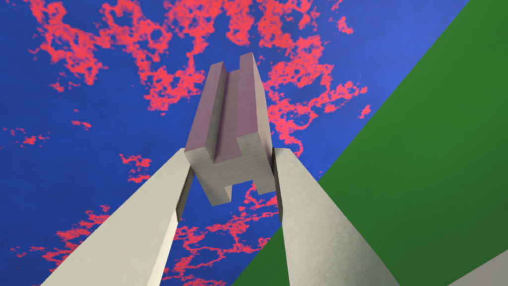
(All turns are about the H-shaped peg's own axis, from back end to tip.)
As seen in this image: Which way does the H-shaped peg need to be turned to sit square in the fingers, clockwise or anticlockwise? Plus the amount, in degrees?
18° clockwise

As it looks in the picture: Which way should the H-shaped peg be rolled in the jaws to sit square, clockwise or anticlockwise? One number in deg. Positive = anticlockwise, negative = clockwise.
-18

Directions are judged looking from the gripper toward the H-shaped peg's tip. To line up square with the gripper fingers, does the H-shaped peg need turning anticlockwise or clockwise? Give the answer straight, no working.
Clockwise

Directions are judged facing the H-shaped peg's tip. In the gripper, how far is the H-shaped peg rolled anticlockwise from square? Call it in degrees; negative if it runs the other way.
-18
